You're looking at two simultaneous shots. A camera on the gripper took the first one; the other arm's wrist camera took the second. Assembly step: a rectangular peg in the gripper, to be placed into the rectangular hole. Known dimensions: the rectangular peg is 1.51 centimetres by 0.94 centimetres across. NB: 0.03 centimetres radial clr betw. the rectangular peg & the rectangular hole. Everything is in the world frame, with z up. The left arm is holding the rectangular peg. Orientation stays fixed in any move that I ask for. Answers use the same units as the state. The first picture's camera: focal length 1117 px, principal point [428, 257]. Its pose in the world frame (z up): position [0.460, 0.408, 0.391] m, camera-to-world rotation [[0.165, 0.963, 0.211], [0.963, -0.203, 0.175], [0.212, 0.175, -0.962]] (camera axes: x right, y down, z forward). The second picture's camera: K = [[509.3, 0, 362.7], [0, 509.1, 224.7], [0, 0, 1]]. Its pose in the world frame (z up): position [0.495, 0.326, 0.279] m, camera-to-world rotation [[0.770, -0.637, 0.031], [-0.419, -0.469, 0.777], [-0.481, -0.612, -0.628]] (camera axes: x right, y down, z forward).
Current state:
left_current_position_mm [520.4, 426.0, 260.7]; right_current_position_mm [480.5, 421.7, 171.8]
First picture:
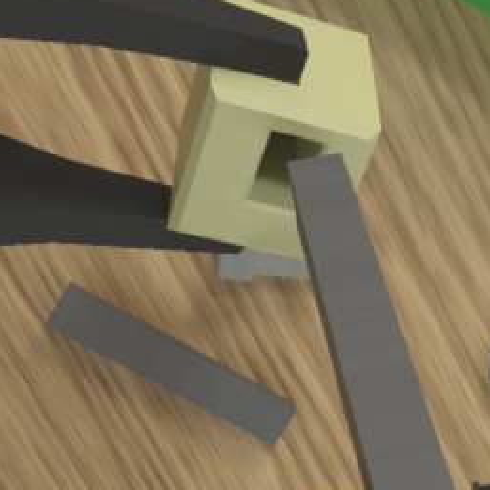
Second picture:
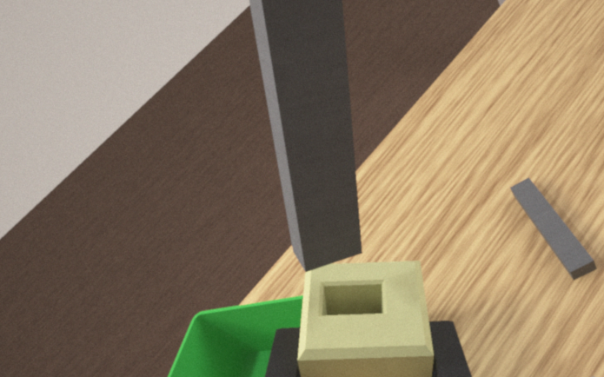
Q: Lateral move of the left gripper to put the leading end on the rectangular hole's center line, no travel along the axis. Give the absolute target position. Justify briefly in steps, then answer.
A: Now at [520.4, 426.0, 260.7]
Move by [2.7, -6.2, -2.4]
x: 520.4 + 2.7 = 523.1
y: 426.0 - 6.2 = 419.8
z: 260.7 - 2.4 = 258.3
Answer: [523.1, 419.8, 258.3]
